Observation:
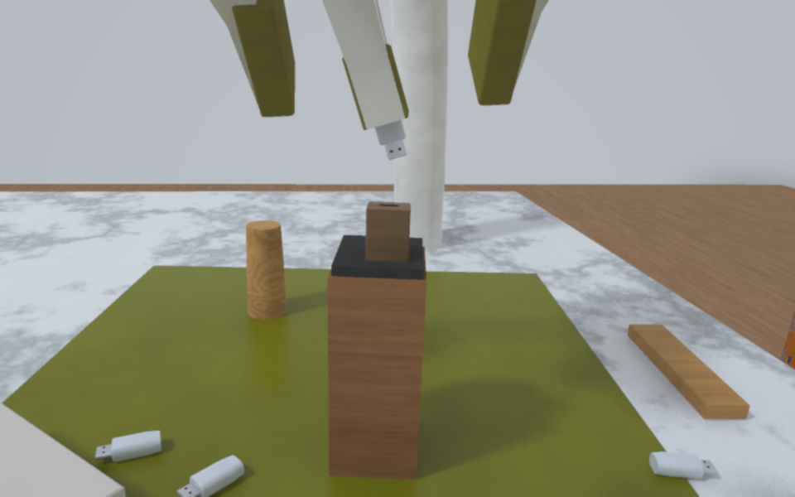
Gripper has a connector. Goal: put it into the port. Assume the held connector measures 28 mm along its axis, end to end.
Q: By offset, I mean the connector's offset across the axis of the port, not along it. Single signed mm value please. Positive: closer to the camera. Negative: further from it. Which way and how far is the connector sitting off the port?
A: -11
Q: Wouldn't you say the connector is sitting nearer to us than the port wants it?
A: No
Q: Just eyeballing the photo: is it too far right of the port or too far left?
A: It's too far right.
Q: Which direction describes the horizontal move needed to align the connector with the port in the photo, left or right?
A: Left
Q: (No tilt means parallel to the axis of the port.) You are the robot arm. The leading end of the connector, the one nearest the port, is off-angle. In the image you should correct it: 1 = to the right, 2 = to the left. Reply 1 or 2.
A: 2
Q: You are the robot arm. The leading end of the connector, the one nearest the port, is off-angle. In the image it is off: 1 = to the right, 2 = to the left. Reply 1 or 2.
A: 1
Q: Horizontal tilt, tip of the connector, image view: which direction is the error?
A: Right
